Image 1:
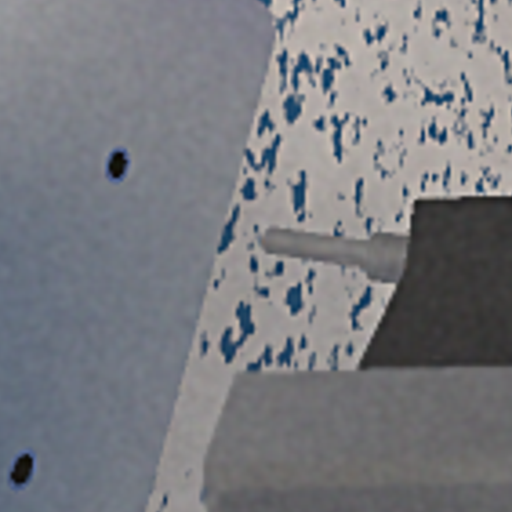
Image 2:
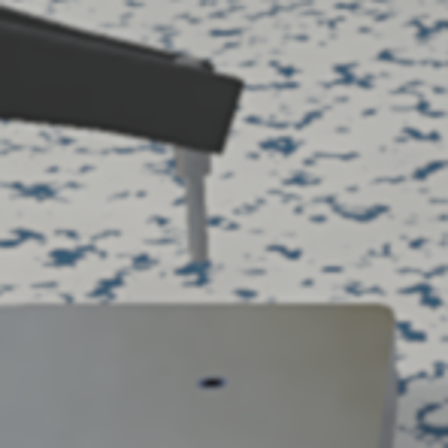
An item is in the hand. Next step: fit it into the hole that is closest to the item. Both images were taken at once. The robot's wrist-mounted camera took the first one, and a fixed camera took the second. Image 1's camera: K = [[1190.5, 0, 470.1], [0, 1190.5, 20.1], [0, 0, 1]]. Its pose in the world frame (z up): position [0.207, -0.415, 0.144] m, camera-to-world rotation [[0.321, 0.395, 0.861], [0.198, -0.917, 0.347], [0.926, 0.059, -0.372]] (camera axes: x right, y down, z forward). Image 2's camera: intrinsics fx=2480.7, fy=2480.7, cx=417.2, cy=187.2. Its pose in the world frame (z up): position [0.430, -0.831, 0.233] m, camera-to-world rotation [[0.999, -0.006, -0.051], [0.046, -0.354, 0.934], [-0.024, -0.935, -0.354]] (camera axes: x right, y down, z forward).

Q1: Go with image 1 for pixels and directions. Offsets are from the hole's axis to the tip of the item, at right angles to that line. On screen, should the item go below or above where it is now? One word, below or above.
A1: above
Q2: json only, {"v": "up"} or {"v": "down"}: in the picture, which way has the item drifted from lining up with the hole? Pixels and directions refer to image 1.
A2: {"v": "down"}
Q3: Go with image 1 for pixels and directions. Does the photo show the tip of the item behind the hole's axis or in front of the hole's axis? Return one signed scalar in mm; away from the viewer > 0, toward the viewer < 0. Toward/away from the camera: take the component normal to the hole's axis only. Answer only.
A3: -1.4
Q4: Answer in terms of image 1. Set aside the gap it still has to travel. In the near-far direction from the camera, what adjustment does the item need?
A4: Move it farther from the camera.
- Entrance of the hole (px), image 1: [117, 165]
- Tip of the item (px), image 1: [267, 239]
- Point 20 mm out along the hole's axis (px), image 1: [223, 178]
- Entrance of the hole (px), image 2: [212, 383]
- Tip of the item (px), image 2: [199, 259]
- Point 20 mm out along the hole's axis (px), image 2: [206, 291]
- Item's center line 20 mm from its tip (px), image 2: [193, 162]
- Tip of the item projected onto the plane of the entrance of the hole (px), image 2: [207, 400]
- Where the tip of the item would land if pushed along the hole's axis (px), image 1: [102, 215]
